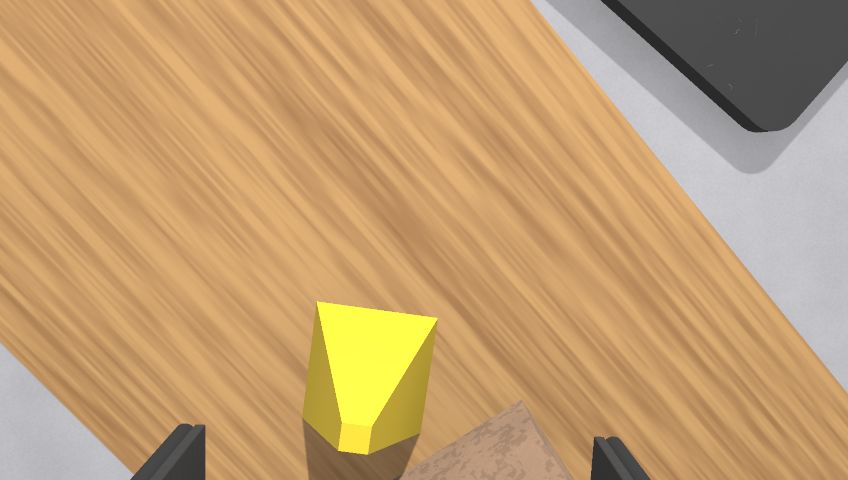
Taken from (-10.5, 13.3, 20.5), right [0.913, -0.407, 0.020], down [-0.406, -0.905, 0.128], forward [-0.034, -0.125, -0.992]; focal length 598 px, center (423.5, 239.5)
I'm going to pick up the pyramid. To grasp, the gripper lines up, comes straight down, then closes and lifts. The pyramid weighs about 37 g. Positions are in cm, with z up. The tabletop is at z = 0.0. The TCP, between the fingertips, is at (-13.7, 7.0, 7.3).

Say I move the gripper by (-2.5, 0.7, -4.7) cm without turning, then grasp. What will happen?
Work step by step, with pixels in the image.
Open fingertips: (174, 399) and (462, 408)
Their height above the table: 2.5 cm
Way in: clear.
The fingers overlap it by 2.9 cm from their tips.
Width at the pads: 2.5 cm
Once gripped, the pads press on it about 20° from head-on.
Weight: about 37 g
Center of mass: (365, 385), 0.3 cm horizontally from the middle of where it's gripped
The pads can hold that.
Answer: It's held firmly, and lifts cleanly.
